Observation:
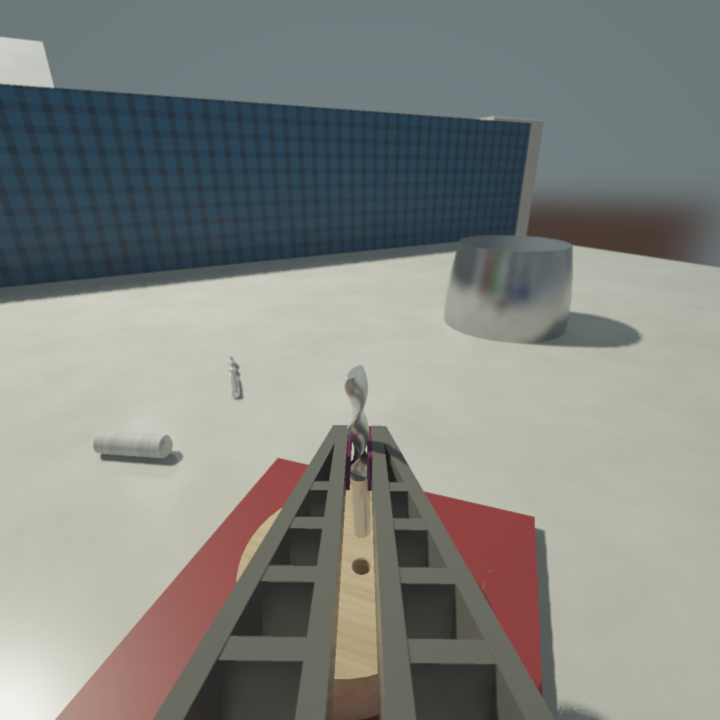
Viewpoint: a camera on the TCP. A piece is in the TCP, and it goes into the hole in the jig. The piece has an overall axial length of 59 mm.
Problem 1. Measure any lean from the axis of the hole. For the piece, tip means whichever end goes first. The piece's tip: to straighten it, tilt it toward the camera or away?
Toward, by 11.6°.
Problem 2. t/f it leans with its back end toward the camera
true
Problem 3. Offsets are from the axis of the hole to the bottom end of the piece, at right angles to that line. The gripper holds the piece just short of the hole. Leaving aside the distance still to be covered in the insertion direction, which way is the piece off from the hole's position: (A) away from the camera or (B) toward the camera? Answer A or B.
A
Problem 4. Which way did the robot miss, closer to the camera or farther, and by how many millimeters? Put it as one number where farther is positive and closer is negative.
+1.8 mm
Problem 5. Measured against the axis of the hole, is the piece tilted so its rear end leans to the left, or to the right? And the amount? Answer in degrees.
left, 1.3°
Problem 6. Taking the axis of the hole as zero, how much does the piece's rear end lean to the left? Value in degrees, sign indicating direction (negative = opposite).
1.3
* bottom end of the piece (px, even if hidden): (362, 530)
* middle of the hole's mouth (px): (361, 566)
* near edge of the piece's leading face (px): (362, 537)
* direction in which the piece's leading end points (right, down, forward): [0.03, 0.81, 0.58]
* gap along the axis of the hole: 12.4 mm
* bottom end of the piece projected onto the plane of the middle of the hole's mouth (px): (362, 561)
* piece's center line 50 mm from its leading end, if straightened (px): (361, 378)
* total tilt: 11.7°
